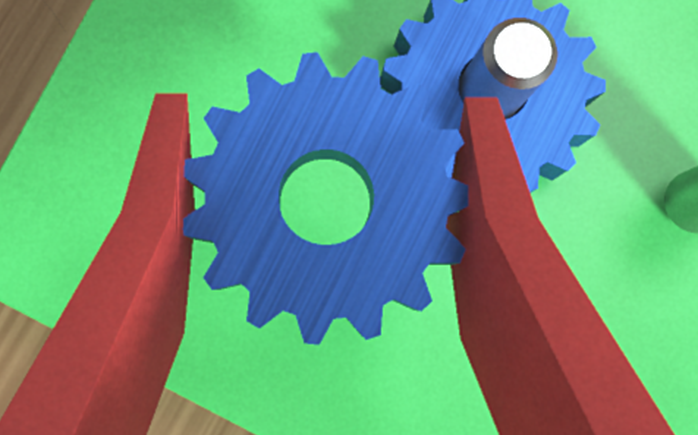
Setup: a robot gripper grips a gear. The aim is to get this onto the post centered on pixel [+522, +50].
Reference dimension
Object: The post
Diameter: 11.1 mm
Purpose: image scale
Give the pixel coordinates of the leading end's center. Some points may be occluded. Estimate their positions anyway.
(324, 203)

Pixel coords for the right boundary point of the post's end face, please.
(550, 50)

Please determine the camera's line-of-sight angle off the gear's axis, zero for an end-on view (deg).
5 degrees

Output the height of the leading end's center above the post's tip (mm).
9.9 mm

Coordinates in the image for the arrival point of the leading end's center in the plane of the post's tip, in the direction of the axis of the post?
(322, 213)

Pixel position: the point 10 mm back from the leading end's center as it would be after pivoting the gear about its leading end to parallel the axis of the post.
(328, 192)

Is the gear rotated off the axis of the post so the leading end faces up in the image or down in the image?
up

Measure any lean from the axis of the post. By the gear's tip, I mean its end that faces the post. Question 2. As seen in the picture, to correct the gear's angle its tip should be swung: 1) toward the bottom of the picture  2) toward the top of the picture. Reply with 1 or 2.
1

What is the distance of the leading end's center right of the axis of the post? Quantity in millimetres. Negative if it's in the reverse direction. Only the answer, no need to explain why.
-29.9

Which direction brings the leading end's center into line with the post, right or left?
right

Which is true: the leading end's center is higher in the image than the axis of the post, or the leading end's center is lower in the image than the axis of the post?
lower

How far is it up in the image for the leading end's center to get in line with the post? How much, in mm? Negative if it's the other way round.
+24.3

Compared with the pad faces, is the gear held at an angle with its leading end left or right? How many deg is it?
right, 1 degree
